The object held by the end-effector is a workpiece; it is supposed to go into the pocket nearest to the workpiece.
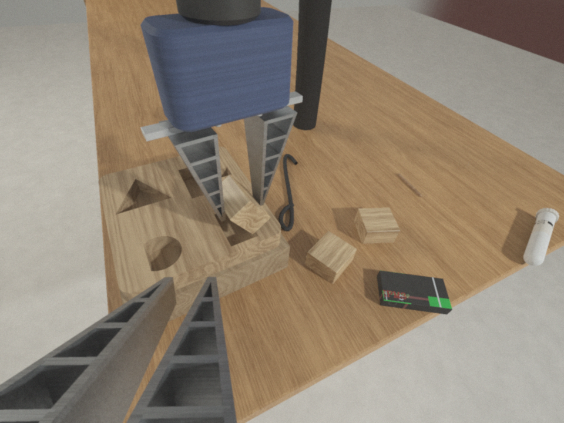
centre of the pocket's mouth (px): (235, 224)
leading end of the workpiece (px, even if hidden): (252, 212)
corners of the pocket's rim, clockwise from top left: (214, 214), (239, 205), (258, 235), (231, 246)
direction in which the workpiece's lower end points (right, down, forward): [0.42, 0.38, 0.82]
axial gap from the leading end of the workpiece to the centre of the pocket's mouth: 9 mm
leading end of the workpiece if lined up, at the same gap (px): (235, 219)
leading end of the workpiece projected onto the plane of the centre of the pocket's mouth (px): (252, 218)

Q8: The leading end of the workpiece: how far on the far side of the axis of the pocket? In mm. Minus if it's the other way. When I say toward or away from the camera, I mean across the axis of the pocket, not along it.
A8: 8

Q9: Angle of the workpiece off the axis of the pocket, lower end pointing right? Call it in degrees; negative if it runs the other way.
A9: 30

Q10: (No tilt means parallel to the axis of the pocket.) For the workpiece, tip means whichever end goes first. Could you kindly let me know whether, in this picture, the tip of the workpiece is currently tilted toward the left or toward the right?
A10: The tip is tilted toward the right.

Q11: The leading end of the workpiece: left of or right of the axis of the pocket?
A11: right

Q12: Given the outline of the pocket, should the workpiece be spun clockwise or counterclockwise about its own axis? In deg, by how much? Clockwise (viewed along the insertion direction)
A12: 3° clockwise

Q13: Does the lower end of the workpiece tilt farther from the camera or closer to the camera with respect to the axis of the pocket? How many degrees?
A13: 15° farther

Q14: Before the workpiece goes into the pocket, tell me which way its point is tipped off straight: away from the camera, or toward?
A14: Away
